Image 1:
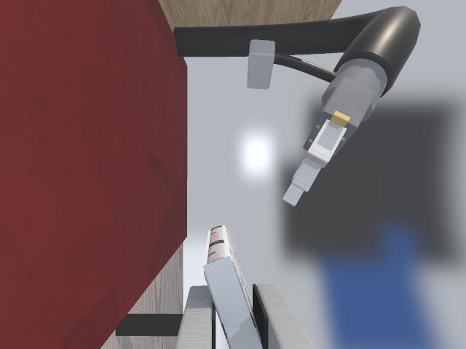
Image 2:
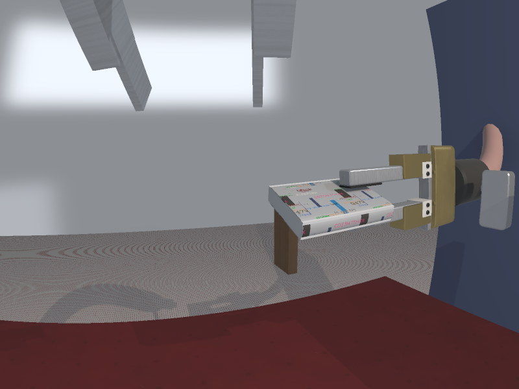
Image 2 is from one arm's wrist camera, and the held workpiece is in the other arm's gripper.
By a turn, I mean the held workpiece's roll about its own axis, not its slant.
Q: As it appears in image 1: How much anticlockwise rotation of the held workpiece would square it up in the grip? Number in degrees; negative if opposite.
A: -19

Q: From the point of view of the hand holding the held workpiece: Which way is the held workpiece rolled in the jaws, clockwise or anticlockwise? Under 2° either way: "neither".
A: anticlockwise

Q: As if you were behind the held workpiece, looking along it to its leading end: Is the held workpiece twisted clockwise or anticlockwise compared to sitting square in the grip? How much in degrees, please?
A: 19° anticlockwise

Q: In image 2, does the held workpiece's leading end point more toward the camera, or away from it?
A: toward
